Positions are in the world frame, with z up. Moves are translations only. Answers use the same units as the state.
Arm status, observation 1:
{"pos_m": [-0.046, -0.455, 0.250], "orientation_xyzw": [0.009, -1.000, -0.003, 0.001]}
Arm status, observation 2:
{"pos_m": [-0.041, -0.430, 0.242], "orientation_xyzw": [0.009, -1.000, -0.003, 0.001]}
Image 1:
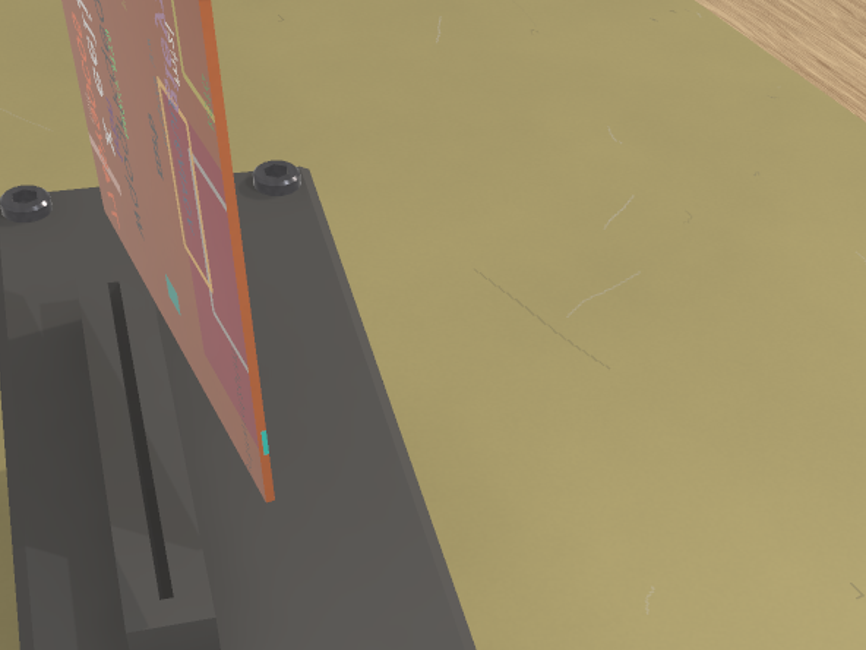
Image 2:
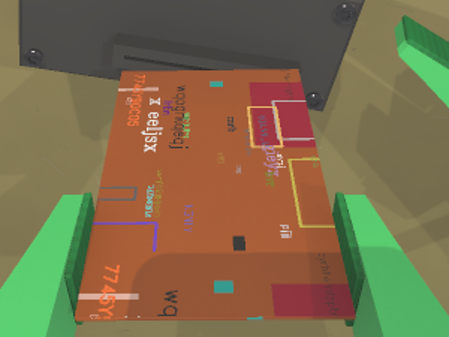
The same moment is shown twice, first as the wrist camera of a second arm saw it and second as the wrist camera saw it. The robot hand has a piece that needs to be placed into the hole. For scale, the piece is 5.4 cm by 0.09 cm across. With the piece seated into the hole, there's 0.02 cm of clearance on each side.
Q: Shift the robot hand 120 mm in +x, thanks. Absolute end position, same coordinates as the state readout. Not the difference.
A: [0.079, -0.430, 0.242]
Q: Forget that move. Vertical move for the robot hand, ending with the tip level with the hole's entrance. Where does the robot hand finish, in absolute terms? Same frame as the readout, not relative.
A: [-0.041, -0.430, 0.232]
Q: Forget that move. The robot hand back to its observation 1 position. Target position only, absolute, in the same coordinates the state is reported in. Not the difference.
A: [-0.046, -0.455, 0.250]
